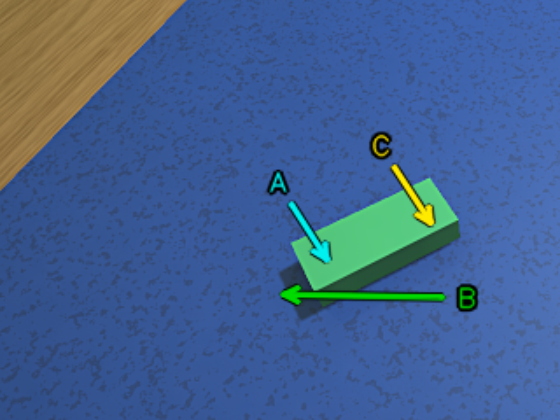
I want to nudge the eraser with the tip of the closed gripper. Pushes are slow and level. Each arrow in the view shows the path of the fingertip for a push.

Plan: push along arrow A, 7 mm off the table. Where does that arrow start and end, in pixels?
From (291, 204) to (326, 259)

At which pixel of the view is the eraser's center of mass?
(378, 240)

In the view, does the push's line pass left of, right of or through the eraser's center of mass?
Left of it

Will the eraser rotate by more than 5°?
Yes
